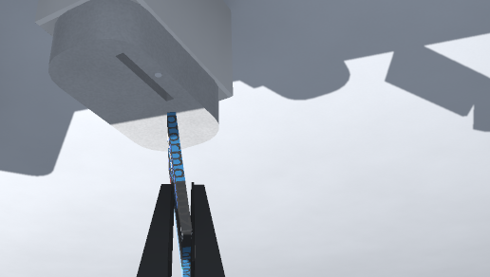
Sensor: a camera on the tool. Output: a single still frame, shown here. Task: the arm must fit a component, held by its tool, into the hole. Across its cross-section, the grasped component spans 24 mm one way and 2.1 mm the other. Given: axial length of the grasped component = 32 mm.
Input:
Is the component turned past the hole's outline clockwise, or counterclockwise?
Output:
clockwise
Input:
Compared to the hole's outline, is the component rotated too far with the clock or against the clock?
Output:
with
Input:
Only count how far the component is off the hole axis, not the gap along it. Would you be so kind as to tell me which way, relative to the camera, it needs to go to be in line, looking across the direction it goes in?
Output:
Away from the camera
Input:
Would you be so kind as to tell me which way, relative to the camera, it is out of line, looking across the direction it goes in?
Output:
Toward the camera
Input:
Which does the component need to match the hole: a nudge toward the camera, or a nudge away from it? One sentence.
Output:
It needs a nudge away from the camera.
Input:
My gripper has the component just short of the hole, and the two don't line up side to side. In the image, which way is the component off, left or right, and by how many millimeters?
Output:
Right, 8 mm
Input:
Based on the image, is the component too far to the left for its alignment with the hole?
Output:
No
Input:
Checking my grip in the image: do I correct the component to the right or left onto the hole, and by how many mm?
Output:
Left, 8 mm
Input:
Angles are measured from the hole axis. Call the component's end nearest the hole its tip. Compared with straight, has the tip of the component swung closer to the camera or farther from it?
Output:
farther
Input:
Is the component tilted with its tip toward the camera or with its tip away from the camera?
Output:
It's tilted 6.8° with its tip away from the camera.
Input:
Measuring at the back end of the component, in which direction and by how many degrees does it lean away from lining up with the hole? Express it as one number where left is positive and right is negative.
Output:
-7.1°
